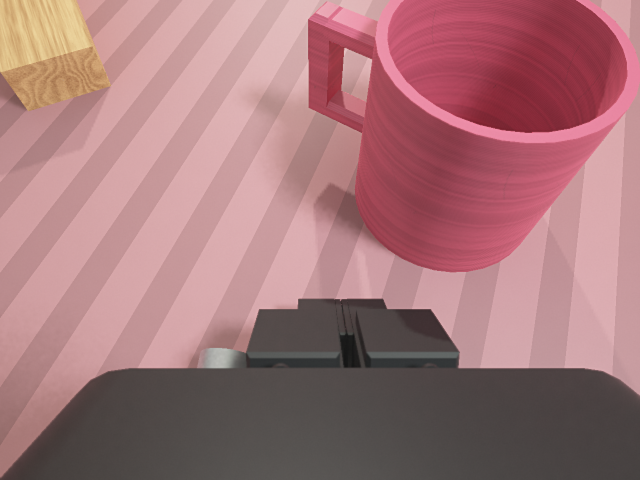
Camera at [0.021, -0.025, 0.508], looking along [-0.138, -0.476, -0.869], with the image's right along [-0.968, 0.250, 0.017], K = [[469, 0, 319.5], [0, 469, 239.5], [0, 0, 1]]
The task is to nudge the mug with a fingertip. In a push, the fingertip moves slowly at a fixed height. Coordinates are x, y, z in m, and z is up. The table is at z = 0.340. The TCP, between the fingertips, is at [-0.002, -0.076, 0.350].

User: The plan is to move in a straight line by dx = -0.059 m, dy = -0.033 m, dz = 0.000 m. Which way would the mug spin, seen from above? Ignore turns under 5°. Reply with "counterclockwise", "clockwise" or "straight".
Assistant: counterclockwise

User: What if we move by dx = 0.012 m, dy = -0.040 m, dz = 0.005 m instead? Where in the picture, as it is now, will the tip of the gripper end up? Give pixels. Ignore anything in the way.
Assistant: [283, 232]

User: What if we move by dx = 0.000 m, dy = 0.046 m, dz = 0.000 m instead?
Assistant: [380, 466]

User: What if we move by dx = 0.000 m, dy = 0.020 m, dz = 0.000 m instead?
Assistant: [356, 383]
